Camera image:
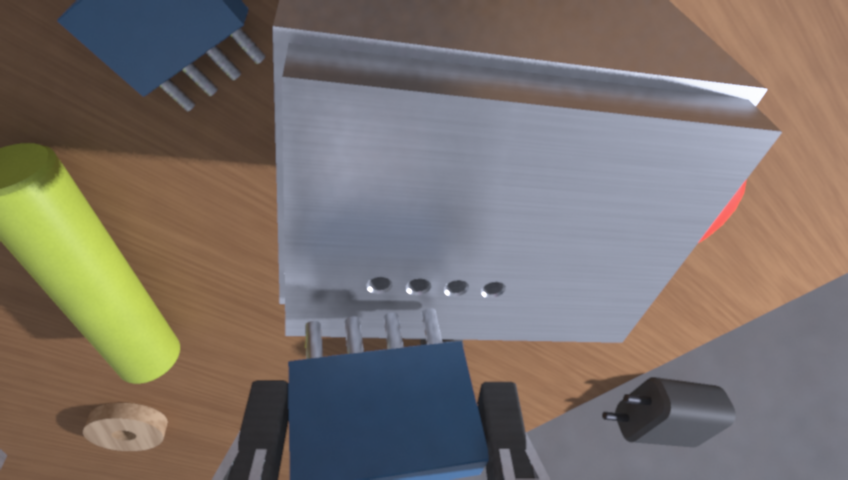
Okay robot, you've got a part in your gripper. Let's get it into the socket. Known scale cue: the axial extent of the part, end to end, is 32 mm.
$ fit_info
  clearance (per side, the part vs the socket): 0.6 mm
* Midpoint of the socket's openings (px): (437, 287)
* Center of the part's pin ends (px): (371, 318)
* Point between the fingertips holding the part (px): (385, 391)
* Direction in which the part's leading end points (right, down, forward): [-0.17, -0.77, 0.61]
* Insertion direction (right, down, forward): [-0.09, -0.70, 0.70]
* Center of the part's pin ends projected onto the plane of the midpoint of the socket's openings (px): (371, 308)
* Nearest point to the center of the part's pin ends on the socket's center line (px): (439, 297)
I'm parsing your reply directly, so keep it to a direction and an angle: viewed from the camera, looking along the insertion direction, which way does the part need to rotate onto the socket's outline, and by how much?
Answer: clockwise 6°
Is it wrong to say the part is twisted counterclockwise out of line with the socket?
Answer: No
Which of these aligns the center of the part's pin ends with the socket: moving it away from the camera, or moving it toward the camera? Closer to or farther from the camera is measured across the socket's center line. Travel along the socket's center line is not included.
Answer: Toward
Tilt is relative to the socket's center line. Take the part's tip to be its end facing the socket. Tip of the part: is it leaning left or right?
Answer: Left.
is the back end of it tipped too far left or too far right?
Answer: right
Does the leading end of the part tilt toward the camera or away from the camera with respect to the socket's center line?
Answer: Toward
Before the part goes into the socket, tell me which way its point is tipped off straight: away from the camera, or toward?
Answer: Toward
